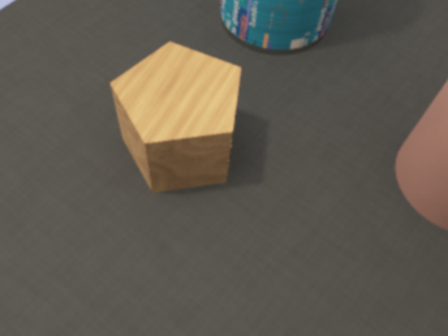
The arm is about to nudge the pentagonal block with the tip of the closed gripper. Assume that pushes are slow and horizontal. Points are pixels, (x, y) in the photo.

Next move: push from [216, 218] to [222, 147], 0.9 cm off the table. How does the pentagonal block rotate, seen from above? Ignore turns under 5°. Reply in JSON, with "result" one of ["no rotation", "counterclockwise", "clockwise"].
{"result": "counterclockwise"}
